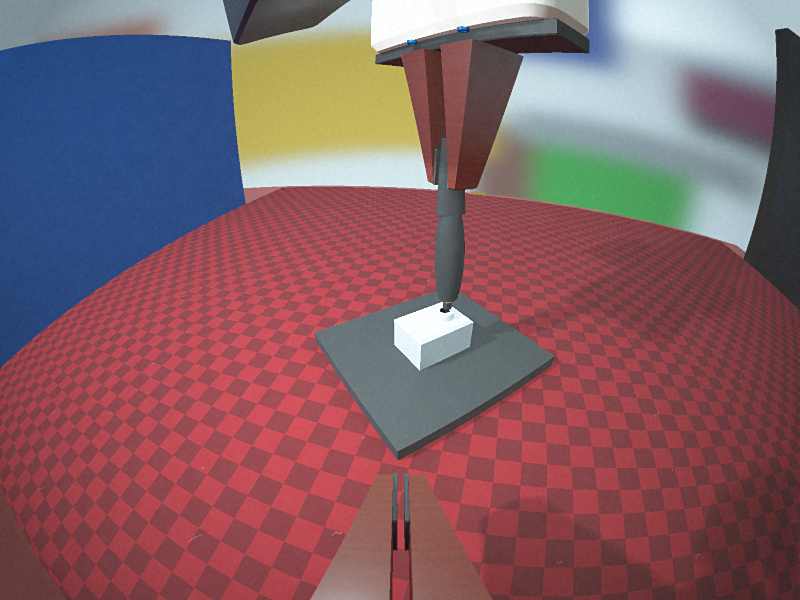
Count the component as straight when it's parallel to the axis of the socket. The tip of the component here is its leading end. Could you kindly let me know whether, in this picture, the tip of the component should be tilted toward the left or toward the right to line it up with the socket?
The tip should be tilted toward the left.

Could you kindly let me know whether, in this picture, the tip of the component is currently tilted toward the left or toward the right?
The tip is tilted toward the right.

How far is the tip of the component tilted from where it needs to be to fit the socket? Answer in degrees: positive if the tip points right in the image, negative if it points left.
+2°

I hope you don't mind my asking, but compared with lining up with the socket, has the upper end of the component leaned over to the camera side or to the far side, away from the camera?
Far side

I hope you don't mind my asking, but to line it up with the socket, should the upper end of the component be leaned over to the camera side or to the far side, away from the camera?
Camera side

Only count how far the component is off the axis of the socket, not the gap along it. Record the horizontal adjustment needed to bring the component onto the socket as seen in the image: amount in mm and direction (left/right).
1 mm left

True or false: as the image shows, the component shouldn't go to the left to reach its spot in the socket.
False

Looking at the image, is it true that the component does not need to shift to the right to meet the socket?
Yes
